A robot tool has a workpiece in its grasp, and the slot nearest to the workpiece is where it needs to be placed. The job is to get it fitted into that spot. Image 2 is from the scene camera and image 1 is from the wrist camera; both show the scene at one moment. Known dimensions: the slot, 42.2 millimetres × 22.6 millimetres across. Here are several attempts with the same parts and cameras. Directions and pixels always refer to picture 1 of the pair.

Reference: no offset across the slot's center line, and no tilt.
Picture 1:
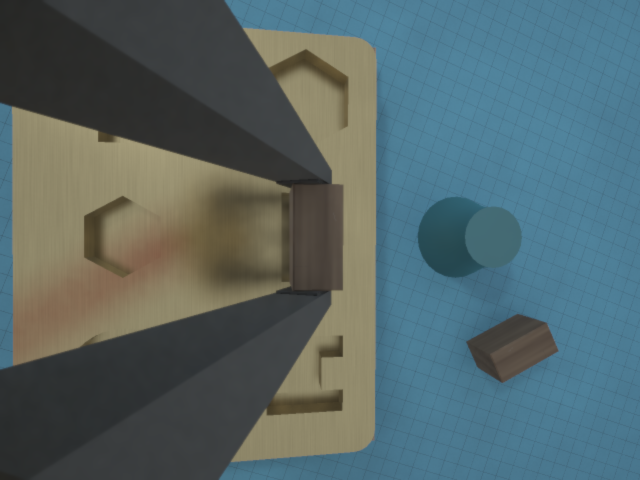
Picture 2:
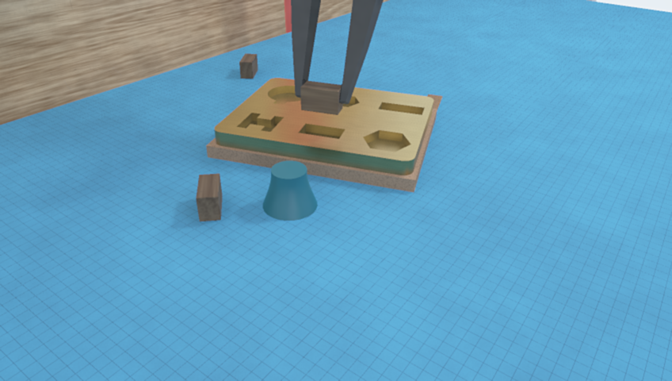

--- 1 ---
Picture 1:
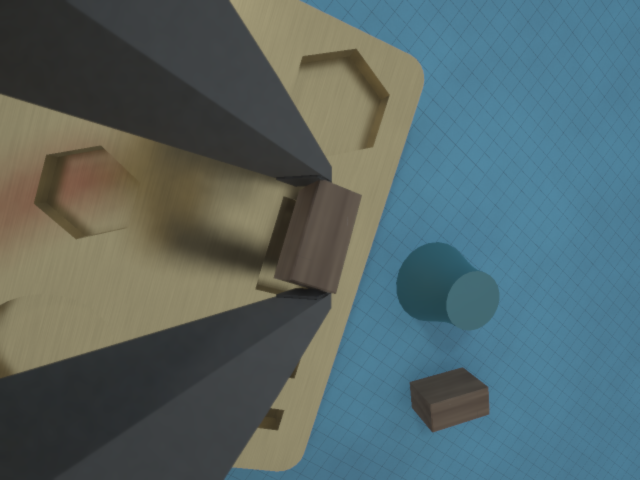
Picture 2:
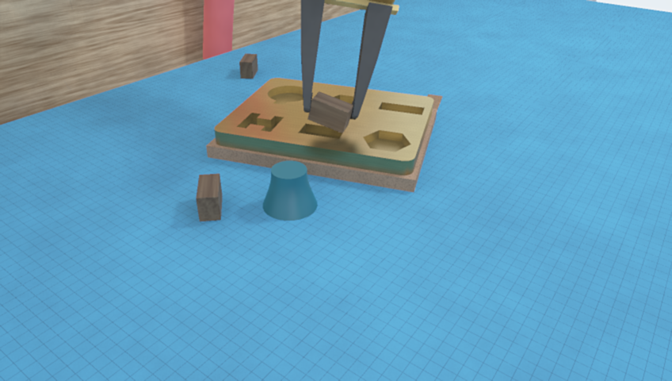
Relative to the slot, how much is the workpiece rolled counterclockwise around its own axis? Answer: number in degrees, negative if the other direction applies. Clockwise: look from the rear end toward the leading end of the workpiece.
-2
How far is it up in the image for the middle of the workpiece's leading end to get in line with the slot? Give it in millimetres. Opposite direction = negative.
-5.8
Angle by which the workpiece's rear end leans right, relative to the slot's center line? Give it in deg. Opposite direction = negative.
+7
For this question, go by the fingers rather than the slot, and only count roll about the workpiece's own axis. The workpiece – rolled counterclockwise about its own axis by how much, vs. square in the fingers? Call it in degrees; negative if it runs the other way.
-18
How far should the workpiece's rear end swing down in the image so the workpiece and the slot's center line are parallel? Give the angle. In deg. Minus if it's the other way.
+12
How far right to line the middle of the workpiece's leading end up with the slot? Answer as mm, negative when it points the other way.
-3.2
